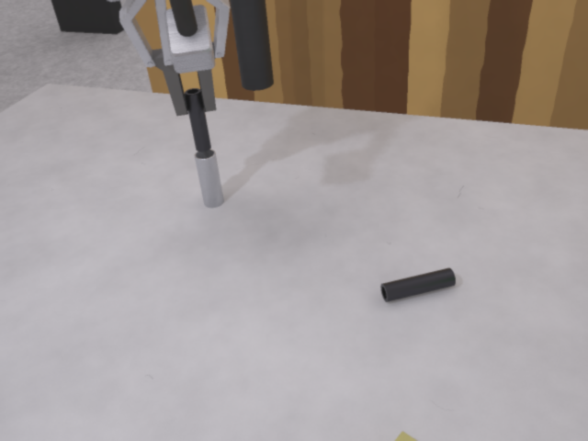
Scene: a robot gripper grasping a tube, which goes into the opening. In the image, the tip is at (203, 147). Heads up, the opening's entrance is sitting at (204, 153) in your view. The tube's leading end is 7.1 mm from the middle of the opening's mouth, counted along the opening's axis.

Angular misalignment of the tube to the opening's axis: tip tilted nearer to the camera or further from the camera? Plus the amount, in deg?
0°
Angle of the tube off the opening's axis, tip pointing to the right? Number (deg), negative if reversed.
0
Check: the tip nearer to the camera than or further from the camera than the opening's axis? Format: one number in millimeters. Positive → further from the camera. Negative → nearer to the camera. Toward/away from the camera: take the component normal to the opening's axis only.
-0.9
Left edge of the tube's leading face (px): (195, 149)
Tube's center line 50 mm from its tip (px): (194, 99)
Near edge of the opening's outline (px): (205, 158)
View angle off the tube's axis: 62°
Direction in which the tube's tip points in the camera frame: [0.08, 0.80, 0.60]
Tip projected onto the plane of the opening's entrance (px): (204, 154)
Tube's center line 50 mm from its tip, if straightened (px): (194, 99)
